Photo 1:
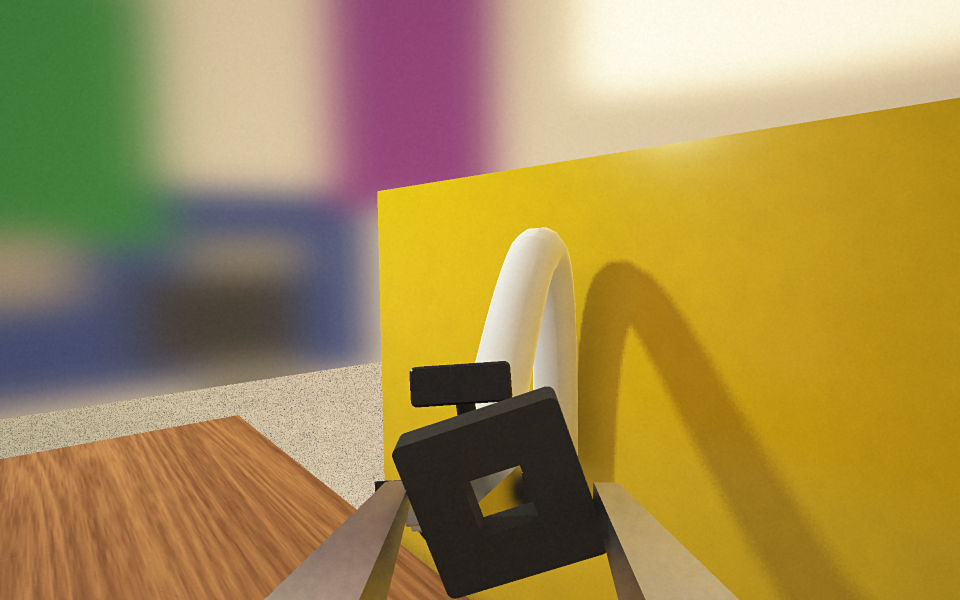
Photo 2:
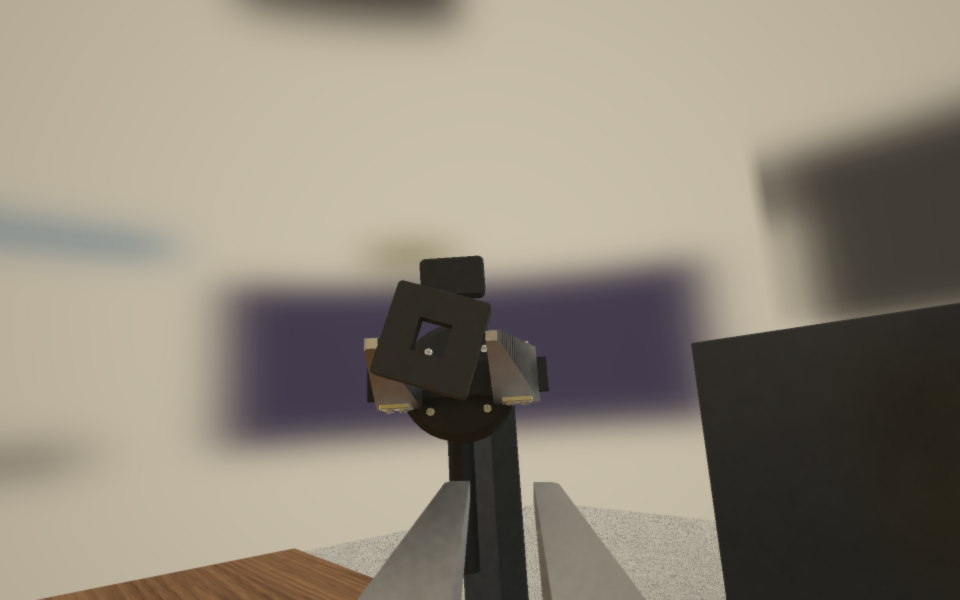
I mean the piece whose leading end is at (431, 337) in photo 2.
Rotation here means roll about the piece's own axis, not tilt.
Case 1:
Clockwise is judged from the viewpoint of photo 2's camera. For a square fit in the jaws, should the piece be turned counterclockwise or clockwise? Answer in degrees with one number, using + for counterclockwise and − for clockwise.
19
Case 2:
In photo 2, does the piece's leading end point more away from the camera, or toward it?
toward
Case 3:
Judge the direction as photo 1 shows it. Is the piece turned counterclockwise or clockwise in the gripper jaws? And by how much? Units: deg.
counterclockwise, 19 deg
